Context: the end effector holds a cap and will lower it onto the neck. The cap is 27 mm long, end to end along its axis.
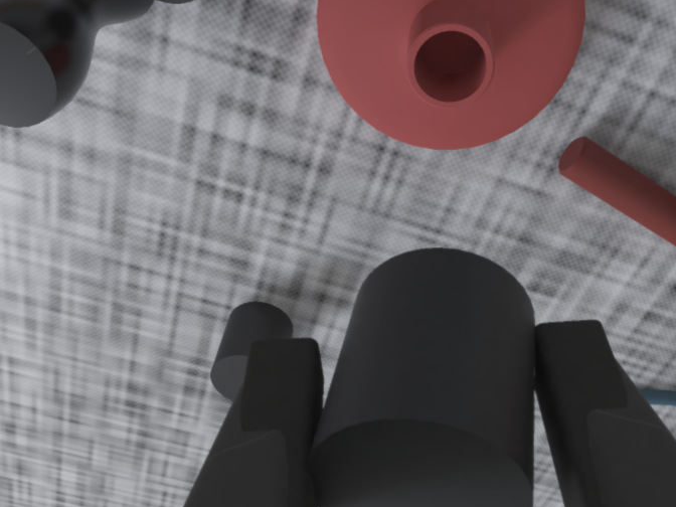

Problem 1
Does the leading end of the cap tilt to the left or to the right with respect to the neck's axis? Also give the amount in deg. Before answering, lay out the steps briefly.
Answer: Leading end at (443, 319)
20 mm back along its center line: (425, 441)
If it were straight, that would be at (444, 442)
The difference has a component of 18.9 px to the left
At about 9.32 px/mm, that's 18.9 / 9.32 = 2.0 mm
Its back end leans asin(2.0 / 20) = 6° that way, so its leading end points to the right
Final answer: Right, 6°
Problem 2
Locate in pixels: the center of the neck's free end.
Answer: (450, 67)
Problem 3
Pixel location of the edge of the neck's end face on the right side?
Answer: (494, 65)
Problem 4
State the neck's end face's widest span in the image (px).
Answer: 90 px
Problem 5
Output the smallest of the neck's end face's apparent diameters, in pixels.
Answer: 86 px
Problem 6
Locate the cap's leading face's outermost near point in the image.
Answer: (442, 246)
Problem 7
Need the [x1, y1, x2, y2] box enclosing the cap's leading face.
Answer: [355, 246, 534, 382]
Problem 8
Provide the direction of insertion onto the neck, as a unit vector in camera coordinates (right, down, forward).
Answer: [0.05, -0.66, 0.75]
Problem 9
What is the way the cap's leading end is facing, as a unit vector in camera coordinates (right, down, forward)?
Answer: [0.15, -0.66, 0.74]
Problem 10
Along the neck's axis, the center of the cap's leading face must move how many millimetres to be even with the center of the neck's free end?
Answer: 79.9 mm
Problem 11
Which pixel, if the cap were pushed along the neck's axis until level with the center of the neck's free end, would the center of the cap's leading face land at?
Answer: (443, 70)
